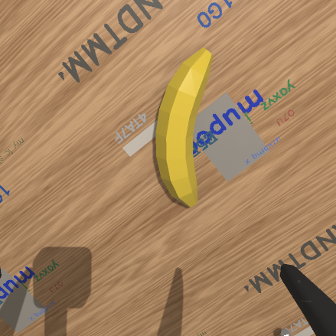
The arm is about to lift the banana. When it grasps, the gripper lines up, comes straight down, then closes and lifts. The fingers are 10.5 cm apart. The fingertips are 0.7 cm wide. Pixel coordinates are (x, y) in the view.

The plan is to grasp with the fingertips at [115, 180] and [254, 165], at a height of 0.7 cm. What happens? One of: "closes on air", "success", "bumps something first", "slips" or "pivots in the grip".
success
